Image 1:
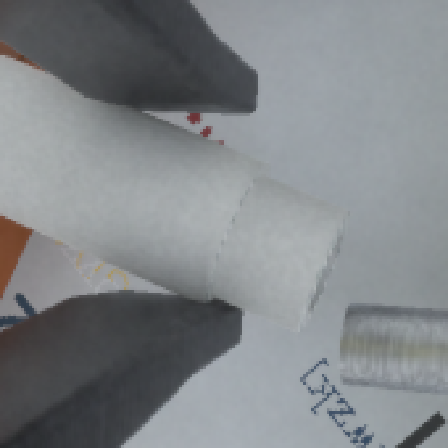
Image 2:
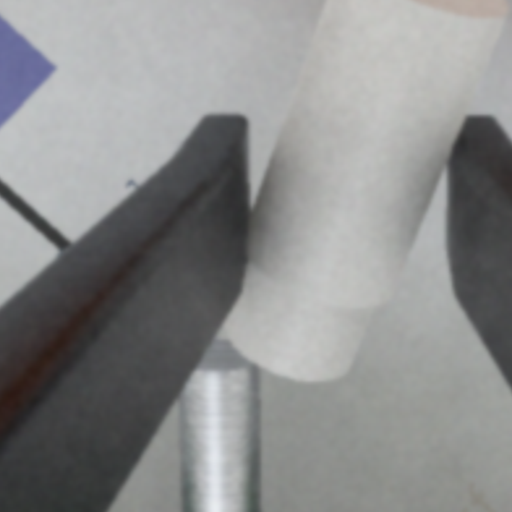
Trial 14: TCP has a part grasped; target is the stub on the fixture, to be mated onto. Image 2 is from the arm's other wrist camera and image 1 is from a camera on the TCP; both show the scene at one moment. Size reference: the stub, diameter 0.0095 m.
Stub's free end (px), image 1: [348, 343]
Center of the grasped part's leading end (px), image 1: [326, 273]
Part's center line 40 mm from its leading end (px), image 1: [17, 140]
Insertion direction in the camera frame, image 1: [0.93, 0.06, -0.37]
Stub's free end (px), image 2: [218, 355]
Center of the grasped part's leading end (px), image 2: [287, 343]
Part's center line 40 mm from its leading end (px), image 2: [408, 26]
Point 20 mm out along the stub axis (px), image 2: [215, 189]
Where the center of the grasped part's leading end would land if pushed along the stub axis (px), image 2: [287, 365]
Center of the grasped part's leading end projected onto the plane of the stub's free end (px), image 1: [348, 274]
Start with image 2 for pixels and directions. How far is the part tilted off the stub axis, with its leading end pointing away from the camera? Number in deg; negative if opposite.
+8
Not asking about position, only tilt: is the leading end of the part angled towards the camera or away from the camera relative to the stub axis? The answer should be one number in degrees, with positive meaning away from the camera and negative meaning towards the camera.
+8
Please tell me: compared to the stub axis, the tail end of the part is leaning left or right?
Right
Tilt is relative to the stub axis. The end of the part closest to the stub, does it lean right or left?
It leans left.
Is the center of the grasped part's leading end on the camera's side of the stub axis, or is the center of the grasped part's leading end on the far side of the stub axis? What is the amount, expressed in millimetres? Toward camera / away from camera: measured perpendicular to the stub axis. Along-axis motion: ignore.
Camera's side, 3.1 mm
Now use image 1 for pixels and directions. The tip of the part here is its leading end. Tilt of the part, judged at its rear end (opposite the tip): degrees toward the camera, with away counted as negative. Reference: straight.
9°
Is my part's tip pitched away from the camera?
Yes.
